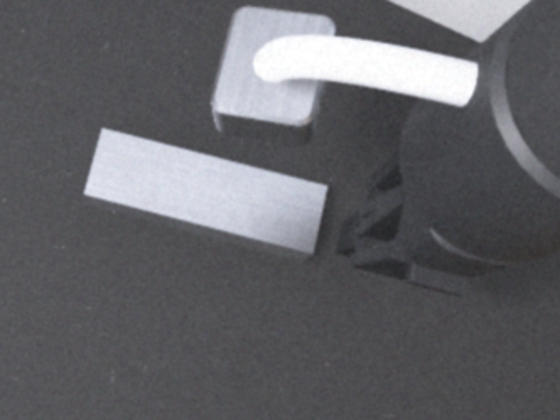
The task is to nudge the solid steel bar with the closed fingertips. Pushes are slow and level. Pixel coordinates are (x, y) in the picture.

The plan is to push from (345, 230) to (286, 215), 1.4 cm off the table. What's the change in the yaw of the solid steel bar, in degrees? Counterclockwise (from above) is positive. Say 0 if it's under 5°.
0

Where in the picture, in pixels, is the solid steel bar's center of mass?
(202, 195)

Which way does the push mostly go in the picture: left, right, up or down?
left
